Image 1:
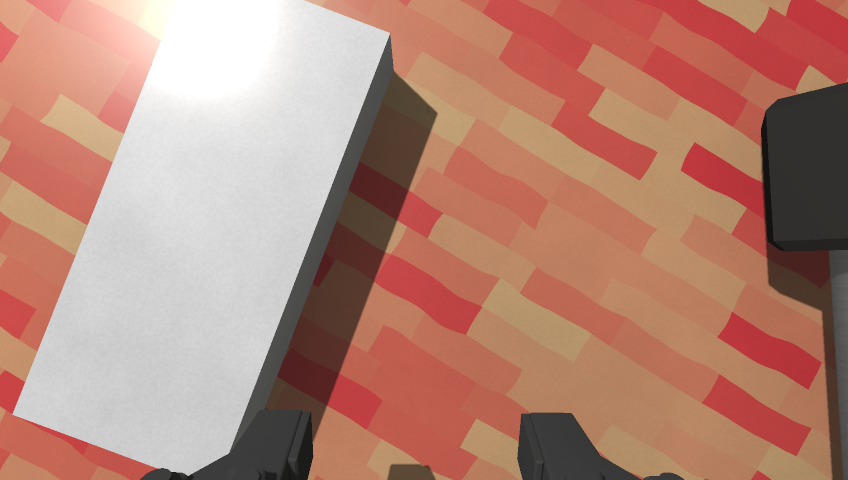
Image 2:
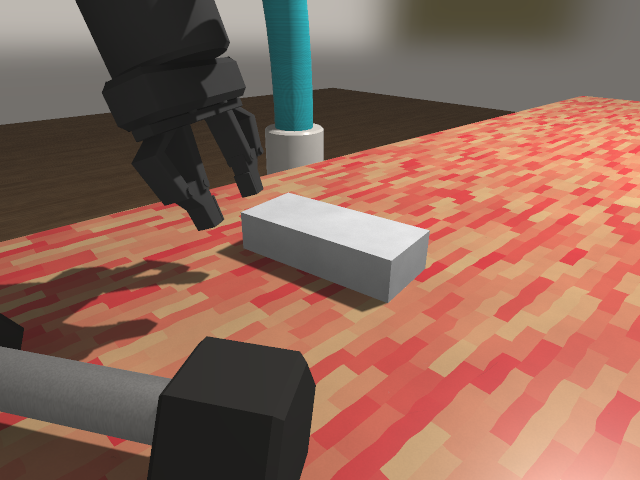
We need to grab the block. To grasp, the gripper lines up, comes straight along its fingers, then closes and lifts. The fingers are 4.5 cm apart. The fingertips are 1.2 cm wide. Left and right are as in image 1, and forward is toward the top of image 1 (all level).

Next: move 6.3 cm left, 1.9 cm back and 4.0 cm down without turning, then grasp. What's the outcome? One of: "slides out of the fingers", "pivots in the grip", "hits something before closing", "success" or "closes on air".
slides out of the fingers

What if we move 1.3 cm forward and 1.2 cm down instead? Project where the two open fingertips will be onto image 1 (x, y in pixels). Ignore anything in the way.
[321, 362] and [509, 365]

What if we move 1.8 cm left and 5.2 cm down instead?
[284, 380] and [430, 382]

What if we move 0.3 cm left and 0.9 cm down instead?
[308, 421] and [500, 423]

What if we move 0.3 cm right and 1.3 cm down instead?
[336, 416] and [522, 418]

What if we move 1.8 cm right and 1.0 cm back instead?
[394, 478] and [600, 479]

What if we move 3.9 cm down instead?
[336, 390] and [492, 391]

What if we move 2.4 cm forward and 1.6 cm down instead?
[324, 314] and [506, 317]
